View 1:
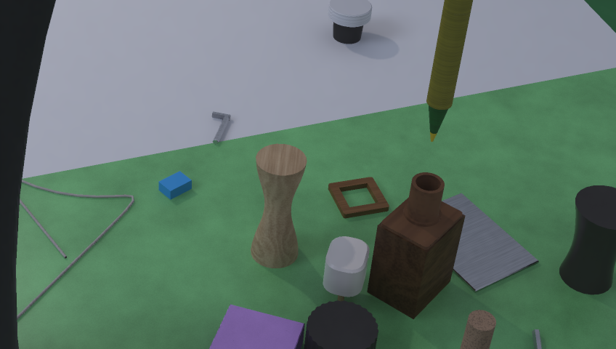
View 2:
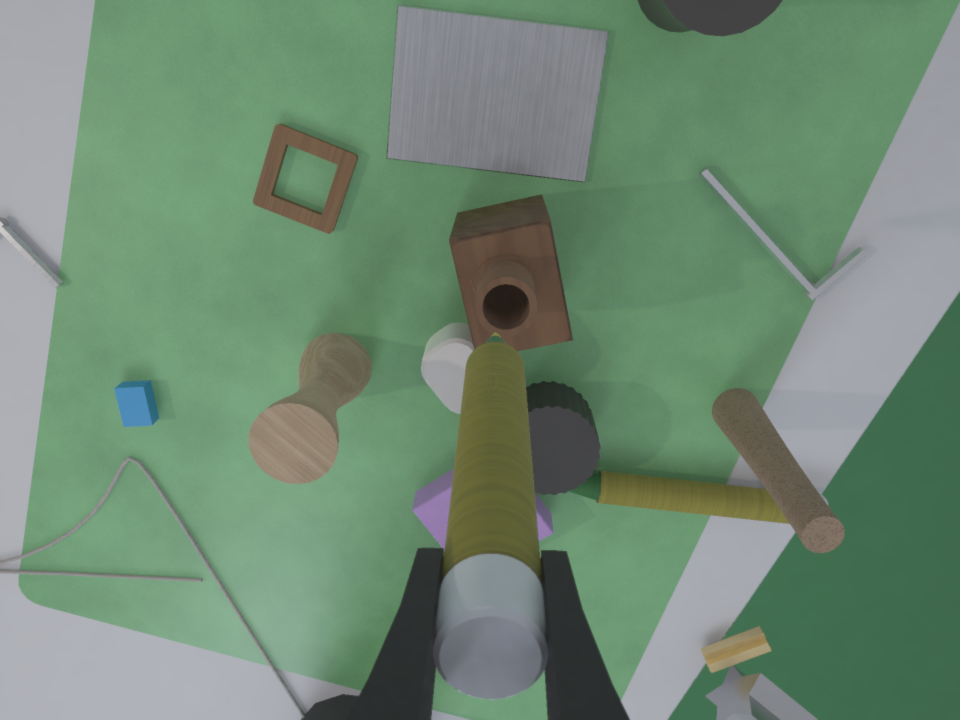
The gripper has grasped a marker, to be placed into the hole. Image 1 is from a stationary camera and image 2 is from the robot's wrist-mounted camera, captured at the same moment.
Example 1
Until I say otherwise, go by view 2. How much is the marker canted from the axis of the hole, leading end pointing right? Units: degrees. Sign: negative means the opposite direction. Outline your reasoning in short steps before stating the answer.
Leading end at x=495, y=335
50 mm back along its center line: x=494, y=394
If it were straight, that would be at x=494, y=394
The difference has a component of 0.0 px right
At about 3.8 px/mm, that's 0.0 / 3.8 = 0.0 mm
Its rear end leans asin(0.0 / 50) = 0° that way
Final answer: 0
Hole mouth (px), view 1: x=428, y=182
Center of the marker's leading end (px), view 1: x=431, y=141
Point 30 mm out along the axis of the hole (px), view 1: x=434, y=147
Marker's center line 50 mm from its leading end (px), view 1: x=443, y=78
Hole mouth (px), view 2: x=506, y=307
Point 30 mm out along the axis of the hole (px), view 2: x=506, y=332
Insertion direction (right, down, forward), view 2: [0.02, -0.34, 0.94]
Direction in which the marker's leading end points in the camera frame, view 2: [0.02, -0.34, 0.94]
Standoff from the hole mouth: 33.1 mm
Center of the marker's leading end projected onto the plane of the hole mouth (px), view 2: x=495, y=306
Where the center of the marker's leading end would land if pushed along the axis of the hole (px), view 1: x=424, y=179
